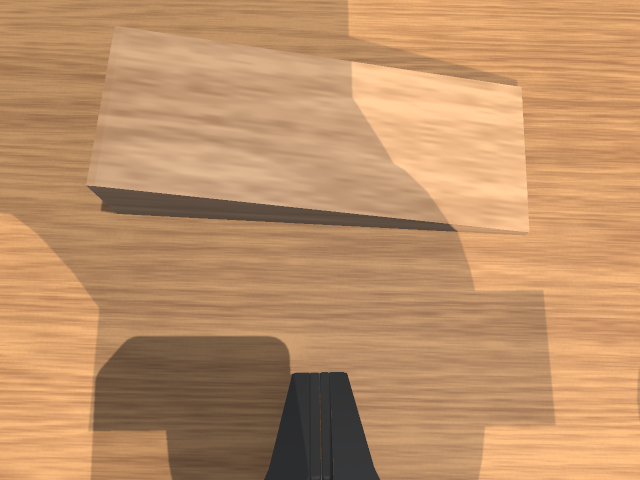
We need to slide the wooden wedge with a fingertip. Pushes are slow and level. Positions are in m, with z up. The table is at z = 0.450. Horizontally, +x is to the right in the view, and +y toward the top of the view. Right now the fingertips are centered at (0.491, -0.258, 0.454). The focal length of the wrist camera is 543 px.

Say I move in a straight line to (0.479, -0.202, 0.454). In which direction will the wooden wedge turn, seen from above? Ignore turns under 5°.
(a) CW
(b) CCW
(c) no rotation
c
